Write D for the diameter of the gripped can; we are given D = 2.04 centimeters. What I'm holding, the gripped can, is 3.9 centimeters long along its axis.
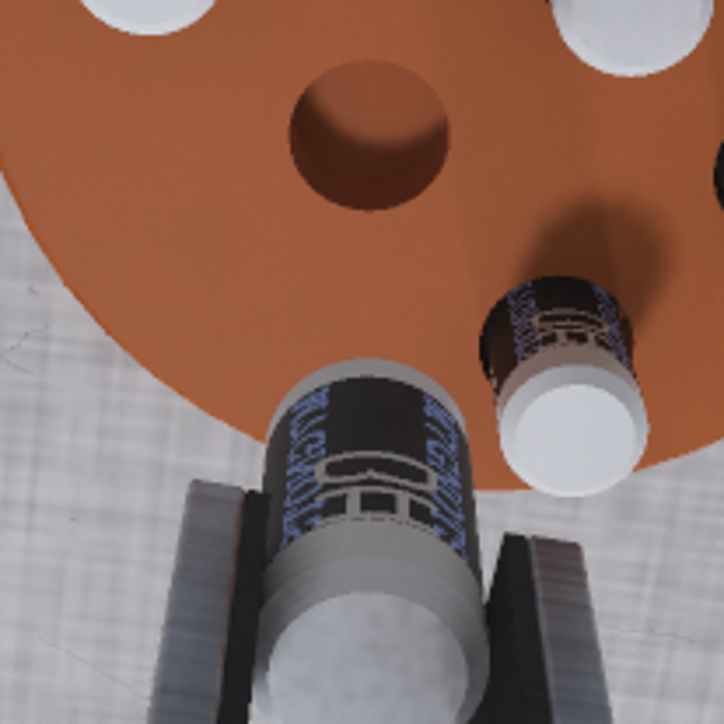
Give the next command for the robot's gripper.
It's lined up and straight, so guide it straight in.

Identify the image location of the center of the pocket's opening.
(369, 136)

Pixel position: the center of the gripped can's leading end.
(367, 439)

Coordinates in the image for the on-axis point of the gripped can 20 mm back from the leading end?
(367, 548)

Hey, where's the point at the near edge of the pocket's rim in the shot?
(369, 59)

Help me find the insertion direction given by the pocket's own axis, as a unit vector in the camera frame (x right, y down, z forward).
[0.00, -0.31, 0.95]

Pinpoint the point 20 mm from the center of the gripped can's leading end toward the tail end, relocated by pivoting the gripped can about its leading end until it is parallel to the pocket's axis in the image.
(367, 549)

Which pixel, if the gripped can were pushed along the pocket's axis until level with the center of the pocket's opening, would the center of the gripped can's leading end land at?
(368, 142)
